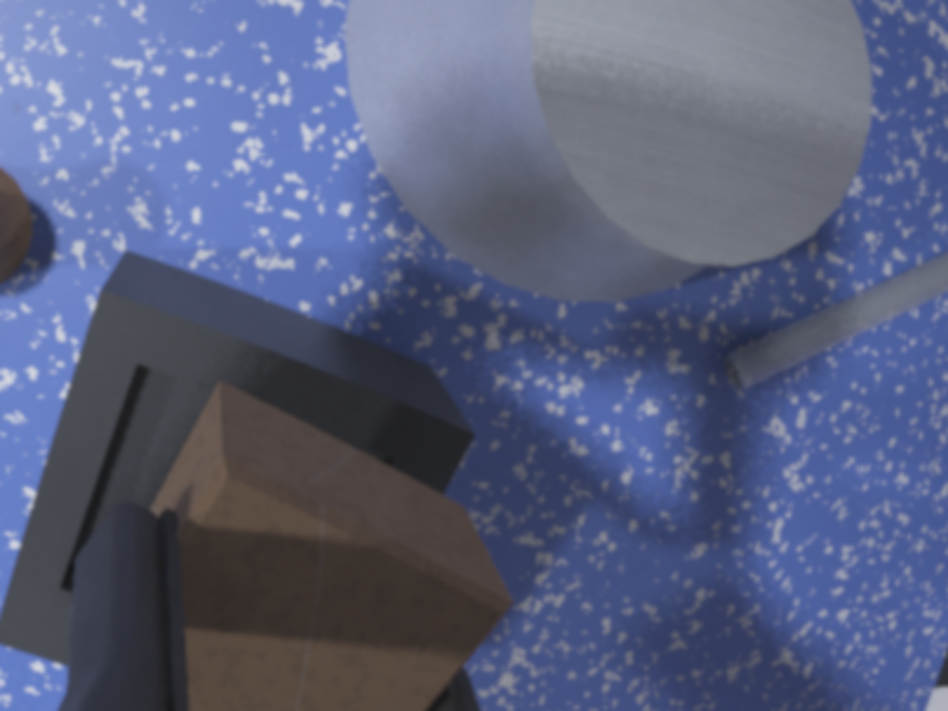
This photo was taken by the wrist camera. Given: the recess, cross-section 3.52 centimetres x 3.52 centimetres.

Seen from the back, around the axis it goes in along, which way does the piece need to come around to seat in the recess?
Counterclockwise
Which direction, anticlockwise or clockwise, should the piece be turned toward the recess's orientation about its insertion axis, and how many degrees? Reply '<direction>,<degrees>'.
anticlockwise,6
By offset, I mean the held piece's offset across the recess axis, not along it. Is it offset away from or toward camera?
Toward
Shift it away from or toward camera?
Away
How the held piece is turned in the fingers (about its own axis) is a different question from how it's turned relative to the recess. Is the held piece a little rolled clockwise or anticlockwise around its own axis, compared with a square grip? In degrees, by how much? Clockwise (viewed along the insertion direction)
anticlockwise, 6°
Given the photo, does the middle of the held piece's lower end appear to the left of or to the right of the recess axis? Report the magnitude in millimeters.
right, 7.0 mm
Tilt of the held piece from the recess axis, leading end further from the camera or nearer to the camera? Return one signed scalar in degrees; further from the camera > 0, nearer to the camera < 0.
0
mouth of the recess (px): (220, 526)
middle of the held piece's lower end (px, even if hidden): (277, 552)
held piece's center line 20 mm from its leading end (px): (291, 657)
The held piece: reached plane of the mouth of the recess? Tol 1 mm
no
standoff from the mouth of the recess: 18.0 mm
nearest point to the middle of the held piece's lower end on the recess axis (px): (217, 597)
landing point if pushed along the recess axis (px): (271, 485)
